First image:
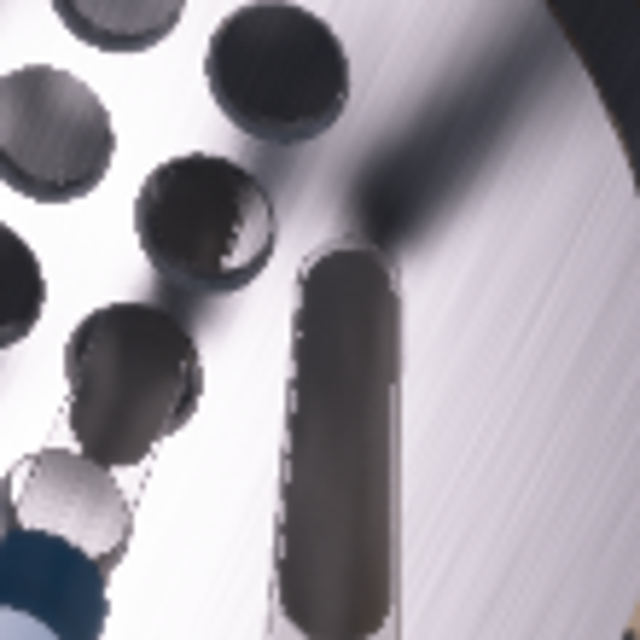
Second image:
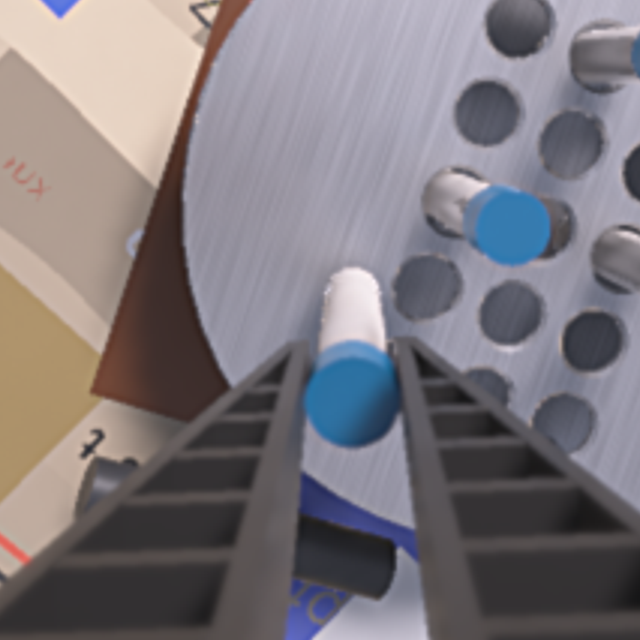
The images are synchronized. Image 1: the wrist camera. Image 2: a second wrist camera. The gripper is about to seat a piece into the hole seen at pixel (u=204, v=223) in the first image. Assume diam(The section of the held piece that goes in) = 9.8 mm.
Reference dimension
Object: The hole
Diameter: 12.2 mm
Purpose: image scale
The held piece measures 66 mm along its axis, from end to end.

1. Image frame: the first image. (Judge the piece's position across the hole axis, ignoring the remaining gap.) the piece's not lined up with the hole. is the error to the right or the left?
to the right

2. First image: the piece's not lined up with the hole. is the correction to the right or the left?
to the left

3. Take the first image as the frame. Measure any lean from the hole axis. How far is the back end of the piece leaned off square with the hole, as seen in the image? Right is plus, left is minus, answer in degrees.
7.6°
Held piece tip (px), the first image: (349, 283)
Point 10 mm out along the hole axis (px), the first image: (178, 288)
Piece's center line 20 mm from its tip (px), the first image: (342, 435)
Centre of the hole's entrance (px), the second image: (427, 288)
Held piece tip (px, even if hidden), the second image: (352, 294)
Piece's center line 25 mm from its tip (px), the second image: (352, 326)
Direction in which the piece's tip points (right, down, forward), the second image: [0.02, -0.12, 0.99]
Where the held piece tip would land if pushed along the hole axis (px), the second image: (349, 290)
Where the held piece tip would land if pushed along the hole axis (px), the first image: (356, 255)

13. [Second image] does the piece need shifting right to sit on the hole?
yes
